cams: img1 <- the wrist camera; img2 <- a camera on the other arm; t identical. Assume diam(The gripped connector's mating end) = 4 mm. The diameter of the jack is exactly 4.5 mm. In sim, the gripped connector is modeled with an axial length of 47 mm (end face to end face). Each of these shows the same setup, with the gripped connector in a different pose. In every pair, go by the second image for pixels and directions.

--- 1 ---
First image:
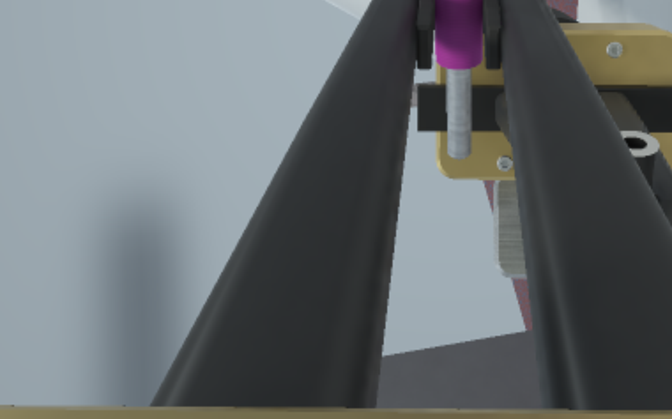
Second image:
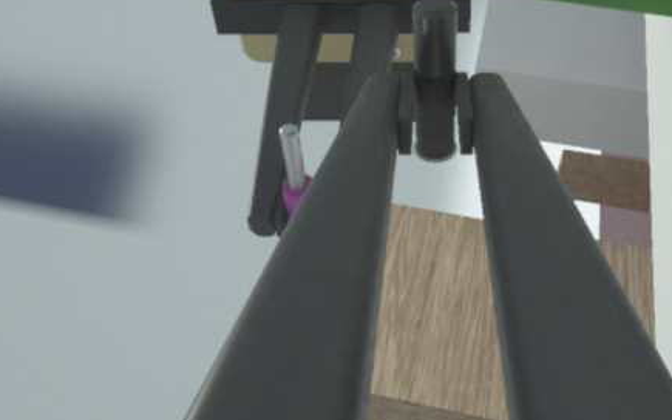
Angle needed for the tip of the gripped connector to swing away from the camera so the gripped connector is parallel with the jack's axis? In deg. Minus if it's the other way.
2.1
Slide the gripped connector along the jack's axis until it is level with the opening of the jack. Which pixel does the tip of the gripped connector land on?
(285, 114)

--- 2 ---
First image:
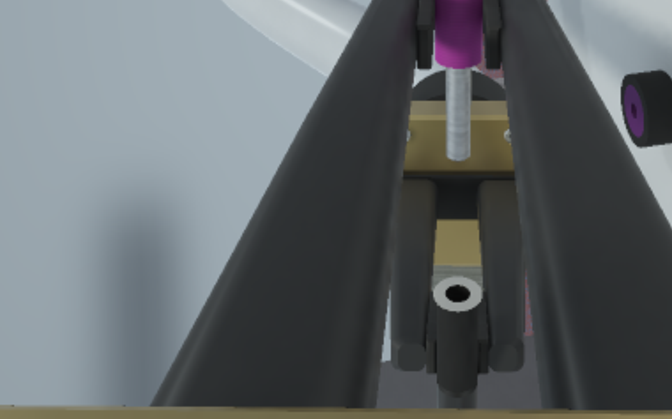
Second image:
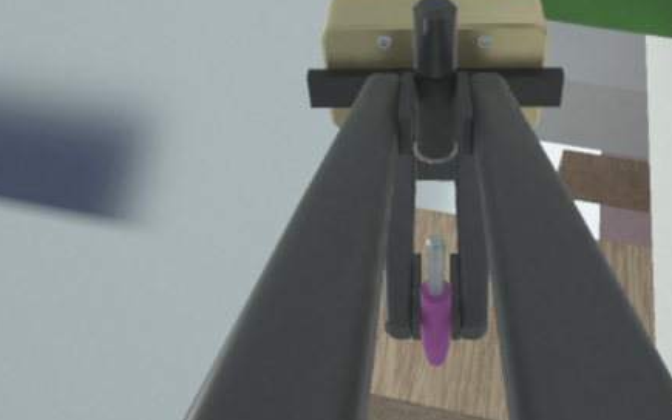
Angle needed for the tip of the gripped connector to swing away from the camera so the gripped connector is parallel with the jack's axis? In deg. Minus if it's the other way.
0.0
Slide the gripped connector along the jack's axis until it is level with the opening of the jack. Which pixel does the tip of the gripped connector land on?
(435, 147)
